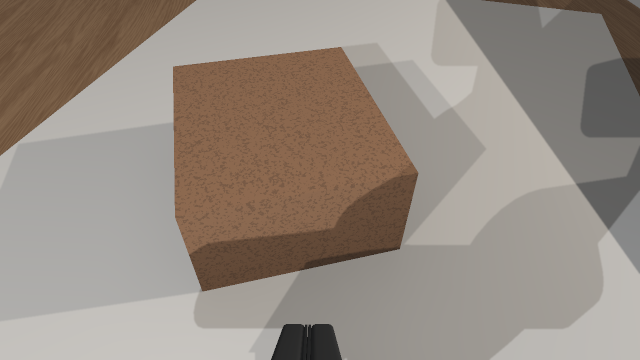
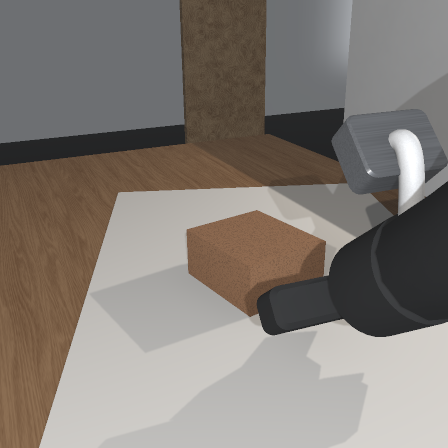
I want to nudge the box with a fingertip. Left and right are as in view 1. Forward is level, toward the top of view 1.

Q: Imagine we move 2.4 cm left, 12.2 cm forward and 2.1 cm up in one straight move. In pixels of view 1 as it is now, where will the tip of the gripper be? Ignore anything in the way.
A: (264, 90)

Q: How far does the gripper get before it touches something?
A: About 3.3 cm

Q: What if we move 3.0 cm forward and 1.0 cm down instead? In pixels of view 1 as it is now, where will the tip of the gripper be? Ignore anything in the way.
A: (309, 289)
